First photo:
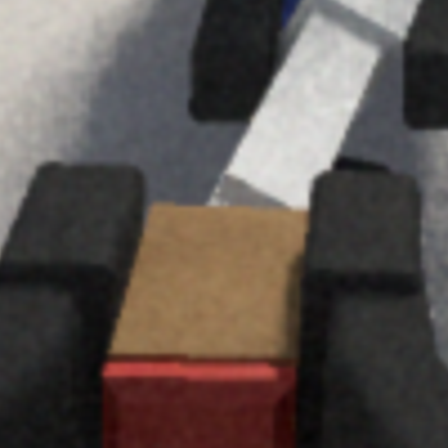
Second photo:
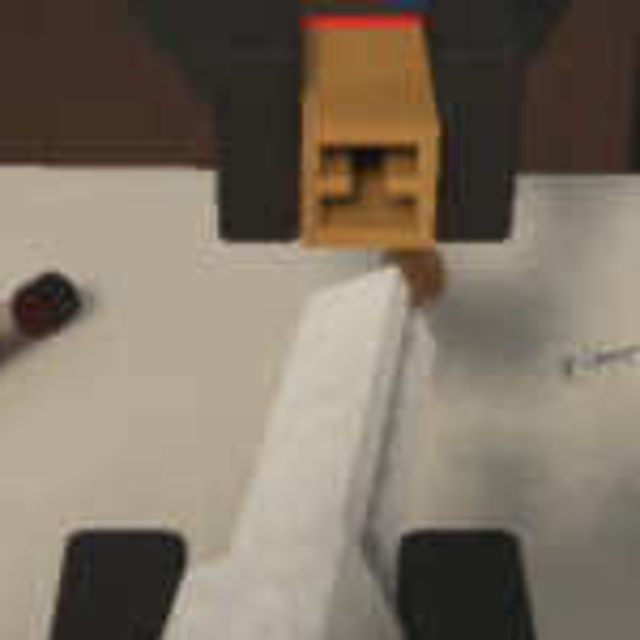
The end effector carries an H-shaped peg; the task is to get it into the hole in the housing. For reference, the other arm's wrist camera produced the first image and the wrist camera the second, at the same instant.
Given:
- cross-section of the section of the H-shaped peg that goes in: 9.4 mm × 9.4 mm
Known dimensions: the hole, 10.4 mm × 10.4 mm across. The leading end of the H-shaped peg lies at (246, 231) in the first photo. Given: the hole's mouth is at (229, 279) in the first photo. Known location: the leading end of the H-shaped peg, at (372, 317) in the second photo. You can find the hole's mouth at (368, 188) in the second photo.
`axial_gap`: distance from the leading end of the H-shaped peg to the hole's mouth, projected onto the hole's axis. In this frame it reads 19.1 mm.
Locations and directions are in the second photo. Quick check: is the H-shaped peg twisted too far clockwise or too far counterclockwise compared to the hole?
counterclockwise

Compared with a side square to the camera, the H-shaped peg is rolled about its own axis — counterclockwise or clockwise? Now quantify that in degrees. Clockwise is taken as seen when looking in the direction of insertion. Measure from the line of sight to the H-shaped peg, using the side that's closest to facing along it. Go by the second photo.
counterclockwise, 36 degrees

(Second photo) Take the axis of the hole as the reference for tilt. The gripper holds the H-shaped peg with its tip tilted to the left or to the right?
The tip is tilted to the right.

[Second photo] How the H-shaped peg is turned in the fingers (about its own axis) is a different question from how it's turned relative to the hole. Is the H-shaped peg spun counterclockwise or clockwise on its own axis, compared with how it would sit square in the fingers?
counterclockwise

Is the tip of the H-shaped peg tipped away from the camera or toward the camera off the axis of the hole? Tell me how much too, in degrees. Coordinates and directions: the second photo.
away, 4 degrees

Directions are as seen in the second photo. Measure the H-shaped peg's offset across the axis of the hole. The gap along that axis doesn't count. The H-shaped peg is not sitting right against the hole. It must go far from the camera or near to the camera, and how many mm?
Near to the camera, by 4.2 mm.
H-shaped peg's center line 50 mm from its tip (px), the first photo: (339, 41)
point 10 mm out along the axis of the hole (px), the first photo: (238, 231)
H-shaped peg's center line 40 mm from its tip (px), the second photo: (313, 568)
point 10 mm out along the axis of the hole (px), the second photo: (372, 235)
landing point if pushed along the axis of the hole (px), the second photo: (365, 222)
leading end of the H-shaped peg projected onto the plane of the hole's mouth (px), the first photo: (231, 321)

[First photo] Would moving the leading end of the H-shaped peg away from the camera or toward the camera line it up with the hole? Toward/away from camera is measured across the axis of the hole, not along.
toward

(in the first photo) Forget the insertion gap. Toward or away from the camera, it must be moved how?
Toward the camera
